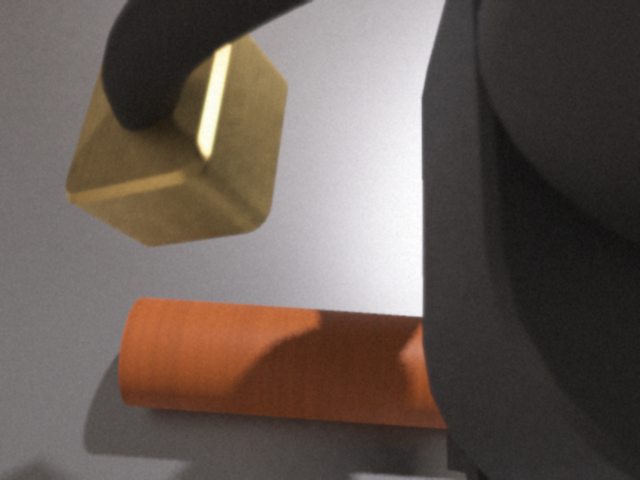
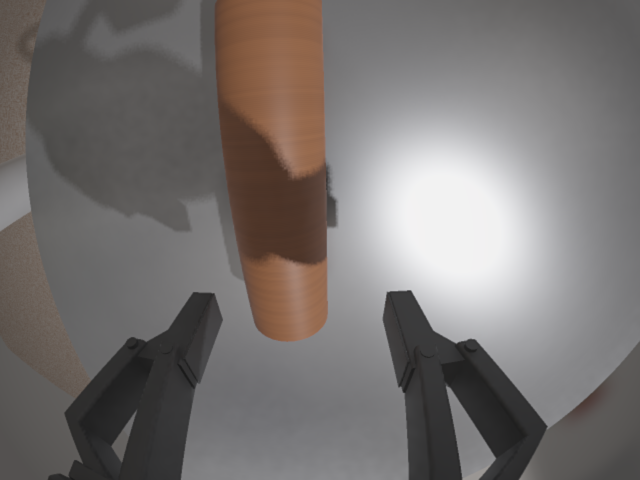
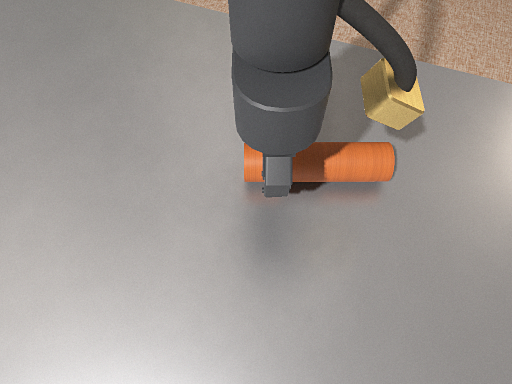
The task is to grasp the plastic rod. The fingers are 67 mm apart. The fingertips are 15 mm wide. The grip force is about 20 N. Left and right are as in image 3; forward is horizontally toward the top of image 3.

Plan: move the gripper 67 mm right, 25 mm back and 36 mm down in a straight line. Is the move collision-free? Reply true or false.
false
